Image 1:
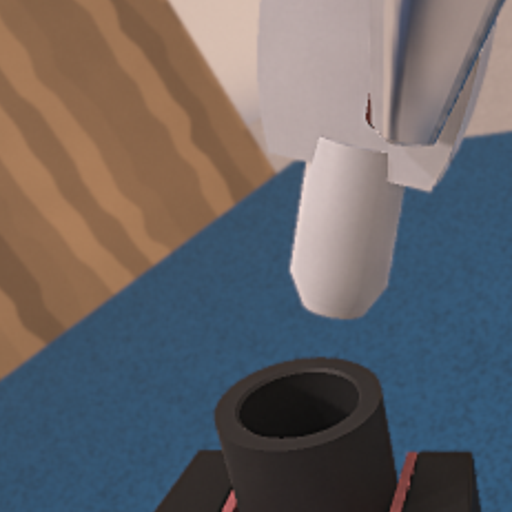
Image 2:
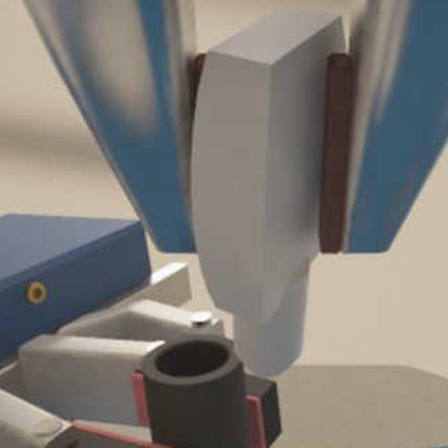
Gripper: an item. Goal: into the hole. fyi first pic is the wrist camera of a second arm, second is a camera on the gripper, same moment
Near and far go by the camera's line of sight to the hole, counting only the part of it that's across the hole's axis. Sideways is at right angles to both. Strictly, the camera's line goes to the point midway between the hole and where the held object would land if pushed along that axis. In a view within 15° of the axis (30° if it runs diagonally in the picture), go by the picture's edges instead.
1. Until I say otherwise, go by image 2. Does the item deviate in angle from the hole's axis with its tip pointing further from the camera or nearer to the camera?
further
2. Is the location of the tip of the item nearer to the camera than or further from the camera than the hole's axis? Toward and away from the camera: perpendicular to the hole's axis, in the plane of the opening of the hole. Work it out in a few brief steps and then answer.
Image 2: tip at x=267, y=360, hole at x=192, y=357
Image 1: tip at x=334, y=307, hole at x=299, y=401
Let g be the gap along the axis, d the offset away from image 2's camera, and s the offset to the right in image 2
s ≈ 11.5 mm
In image 2 it looks -1.9 mm out along the axis: 0.88 g + 0.47 d - 0.03 s = -1.9
In image 1 it looks 5.7 mm across the axis (right is positive): -0.98 d - 0.21 s = 5.7
Solving: g = 2.7 mm, d = -8.3 mm
Answer: nearer
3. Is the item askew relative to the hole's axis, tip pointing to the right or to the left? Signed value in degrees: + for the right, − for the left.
-3
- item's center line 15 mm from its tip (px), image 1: x=356, y=175
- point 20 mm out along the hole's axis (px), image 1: x=259, y=222
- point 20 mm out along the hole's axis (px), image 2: x=179, y=239
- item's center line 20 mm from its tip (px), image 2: x=271, y=255
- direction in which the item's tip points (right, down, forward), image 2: [-0.03, 0.79, 0.61]
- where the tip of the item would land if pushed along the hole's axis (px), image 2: x=268, y=375
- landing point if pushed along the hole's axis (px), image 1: x=338, y=327
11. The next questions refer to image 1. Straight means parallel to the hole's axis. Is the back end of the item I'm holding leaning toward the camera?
No.
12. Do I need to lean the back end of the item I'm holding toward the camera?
Yes.
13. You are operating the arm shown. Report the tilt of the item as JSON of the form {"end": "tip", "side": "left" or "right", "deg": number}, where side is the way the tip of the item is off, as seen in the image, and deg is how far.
{"end": "tip", "side": "left", "deg": 19}
